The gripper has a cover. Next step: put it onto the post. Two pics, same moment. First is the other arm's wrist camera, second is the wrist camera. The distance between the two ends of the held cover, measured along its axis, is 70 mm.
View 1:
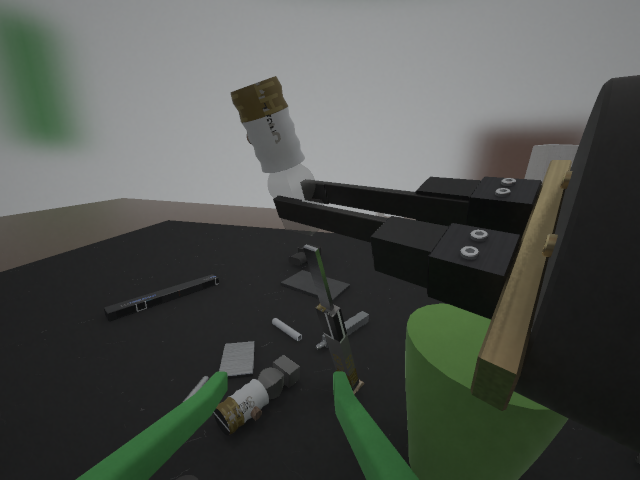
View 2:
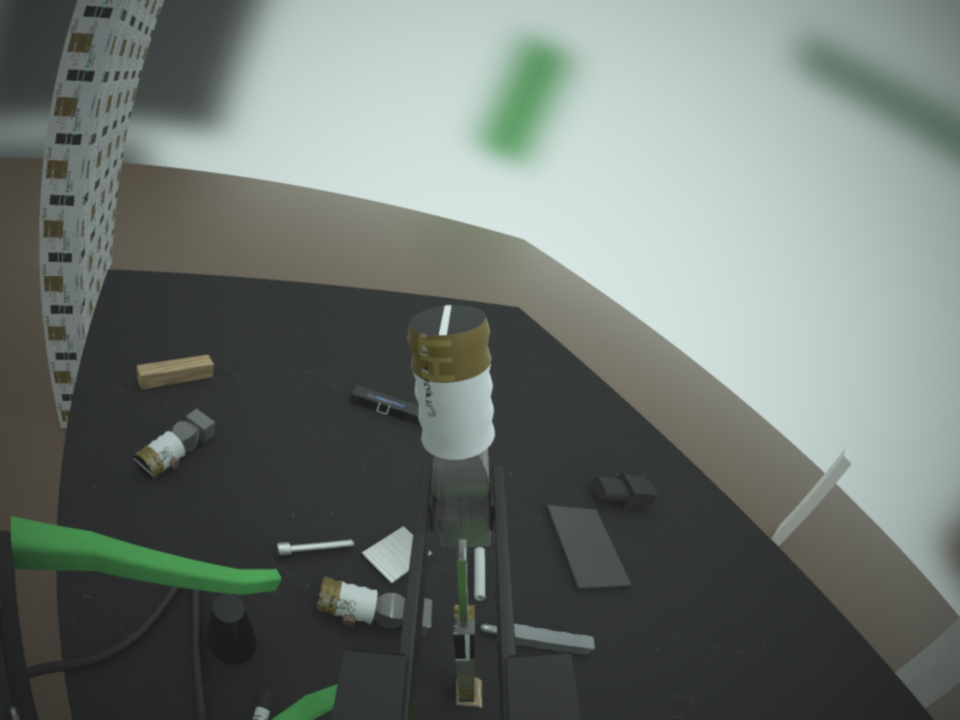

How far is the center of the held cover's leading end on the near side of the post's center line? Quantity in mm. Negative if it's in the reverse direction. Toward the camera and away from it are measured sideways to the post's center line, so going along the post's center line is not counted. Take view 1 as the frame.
-1.4

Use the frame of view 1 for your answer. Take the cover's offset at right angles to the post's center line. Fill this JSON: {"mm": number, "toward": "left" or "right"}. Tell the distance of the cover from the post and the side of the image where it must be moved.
{"mm": 1.4, "toward": "left"}

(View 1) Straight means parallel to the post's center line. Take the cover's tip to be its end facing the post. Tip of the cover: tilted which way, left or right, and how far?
4.4° to the right

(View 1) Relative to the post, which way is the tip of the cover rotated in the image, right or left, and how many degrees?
Right, 4.4 degrees
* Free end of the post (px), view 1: [310, 246]
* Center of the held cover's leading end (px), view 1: [306, 225]
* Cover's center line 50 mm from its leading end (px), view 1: [271, 133]
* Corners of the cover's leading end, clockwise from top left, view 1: [284, 229], [302, 215], [329, 220], [311, 236]
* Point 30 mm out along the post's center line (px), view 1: [296, 200]
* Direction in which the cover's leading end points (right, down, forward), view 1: [0.28, 0.79, 0.55]
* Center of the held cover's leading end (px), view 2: [466, 523]
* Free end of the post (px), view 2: [461, 548]
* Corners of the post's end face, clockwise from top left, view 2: [459, 539], [464, 539], [463, 557], [459, 557]
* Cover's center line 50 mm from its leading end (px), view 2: [453, 389]
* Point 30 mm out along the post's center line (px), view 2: [459, 488]
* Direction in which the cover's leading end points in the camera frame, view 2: [0.06, 0.90, 0.43]
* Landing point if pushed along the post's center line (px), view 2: [467, 548]
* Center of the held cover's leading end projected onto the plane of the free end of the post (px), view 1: [312, 244]

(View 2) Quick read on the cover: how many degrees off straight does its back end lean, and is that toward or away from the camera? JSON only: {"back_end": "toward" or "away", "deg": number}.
{"back_end": "away", "deg": 2.9}

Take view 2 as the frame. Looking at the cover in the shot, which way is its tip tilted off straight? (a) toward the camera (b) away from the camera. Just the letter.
a

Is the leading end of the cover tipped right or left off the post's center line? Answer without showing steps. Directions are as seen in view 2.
Right

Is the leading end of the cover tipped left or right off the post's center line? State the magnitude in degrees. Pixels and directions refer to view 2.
Right, 3.4°
